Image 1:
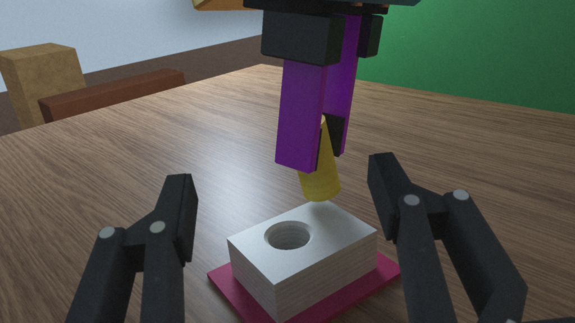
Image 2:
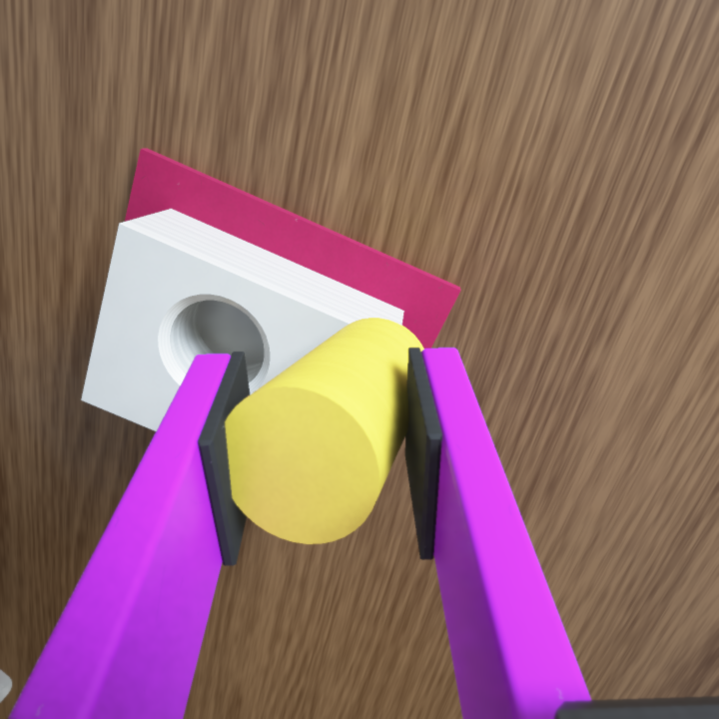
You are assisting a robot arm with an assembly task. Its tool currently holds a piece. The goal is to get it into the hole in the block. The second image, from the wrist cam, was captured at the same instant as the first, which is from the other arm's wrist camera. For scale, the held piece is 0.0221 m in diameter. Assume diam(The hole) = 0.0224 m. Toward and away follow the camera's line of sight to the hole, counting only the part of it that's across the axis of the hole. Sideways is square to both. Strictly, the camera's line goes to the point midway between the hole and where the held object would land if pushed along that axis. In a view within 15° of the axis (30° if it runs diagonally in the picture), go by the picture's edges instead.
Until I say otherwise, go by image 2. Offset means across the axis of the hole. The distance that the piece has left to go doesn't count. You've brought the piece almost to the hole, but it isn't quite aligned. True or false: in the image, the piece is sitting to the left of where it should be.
False
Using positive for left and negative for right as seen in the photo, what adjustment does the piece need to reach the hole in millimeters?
+31.8 mm
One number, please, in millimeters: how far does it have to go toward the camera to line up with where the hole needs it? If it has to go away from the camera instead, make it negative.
-19.7 mm
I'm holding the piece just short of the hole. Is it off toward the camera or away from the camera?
It's off toward the camera.
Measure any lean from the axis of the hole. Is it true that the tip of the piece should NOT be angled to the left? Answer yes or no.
no
